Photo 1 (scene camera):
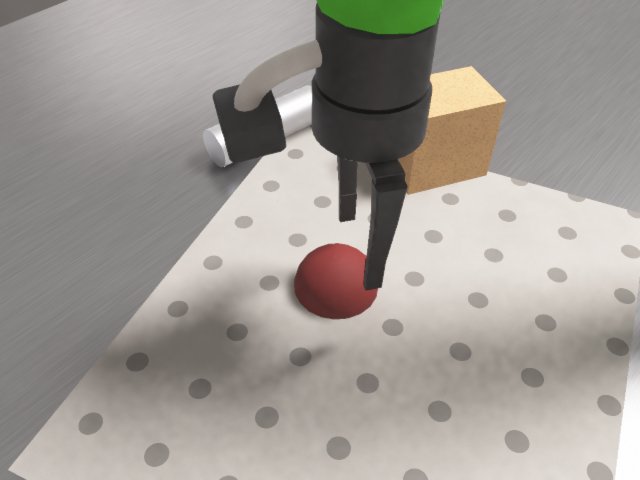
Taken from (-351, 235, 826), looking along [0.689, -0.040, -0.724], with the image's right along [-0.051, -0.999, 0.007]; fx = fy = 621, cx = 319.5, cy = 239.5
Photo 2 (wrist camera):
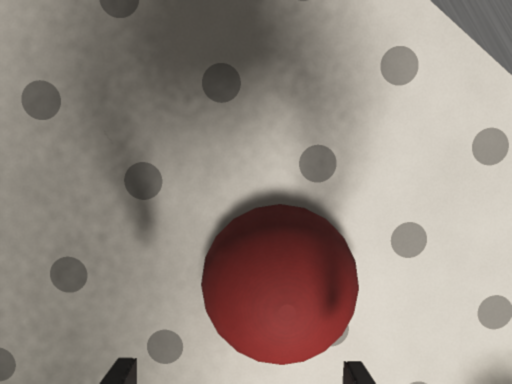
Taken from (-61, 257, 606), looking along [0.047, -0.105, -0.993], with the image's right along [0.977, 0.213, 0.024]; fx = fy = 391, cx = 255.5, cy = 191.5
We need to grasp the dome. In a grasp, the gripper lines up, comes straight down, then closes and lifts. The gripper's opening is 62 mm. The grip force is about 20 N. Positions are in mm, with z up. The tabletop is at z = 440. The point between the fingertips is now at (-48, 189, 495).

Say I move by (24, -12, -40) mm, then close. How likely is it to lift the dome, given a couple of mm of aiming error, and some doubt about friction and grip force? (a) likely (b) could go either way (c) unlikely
c

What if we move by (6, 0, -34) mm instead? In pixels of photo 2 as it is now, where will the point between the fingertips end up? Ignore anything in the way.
(257, 329)

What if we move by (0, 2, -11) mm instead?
(241, 354)

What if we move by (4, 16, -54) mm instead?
(259, 273)
